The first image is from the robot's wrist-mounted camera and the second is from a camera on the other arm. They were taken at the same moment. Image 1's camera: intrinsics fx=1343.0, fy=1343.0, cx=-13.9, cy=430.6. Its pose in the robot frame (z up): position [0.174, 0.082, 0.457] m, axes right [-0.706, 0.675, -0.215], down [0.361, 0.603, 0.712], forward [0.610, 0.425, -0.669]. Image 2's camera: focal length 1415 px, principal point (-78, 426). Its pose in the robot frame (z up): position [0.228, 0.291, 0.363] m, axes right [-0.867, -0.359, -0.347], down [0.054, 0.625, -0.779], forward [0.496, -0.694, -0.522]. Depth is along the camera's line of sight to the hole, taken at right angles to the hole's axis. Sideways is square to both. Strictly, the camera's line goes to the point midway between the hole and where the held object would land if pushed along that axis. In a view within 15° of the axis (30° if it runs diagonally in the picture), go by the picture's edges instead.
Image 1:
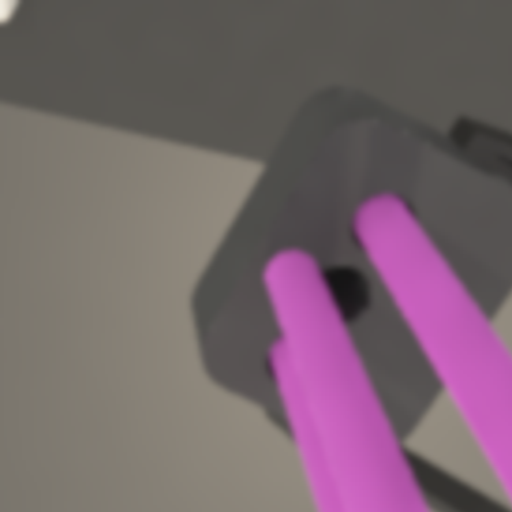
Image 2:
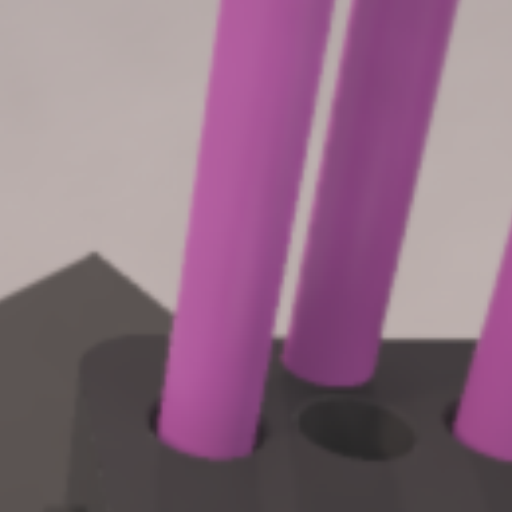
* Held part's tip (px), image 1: (291, 275)
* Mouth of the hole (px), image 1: (340, 294)
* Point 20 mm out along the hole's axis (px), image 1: (363, 343)
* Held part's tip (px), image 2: (327, 363)
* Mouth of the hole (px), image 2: (357, 425)
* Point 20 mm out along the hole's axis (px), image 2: (408, 203)
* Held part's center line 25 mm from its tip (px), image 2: (386, 88)
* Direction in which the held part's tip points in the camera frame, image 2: [-0.03, 0.84, 0.54]
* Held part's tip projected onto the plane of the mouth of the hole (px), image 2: (325, 372)
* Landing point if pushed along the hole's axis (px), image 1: (290, 273)
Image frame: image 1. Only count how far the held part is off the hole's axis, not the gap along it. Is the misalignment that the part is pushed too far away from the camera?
No
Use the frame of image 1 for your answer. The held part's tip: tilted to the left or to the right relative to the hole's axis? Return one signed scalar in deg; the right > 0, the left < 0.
0
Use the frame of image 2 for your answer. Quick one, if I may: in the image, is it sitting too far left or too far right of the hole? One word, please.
left
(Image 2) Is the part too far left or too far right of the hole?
left
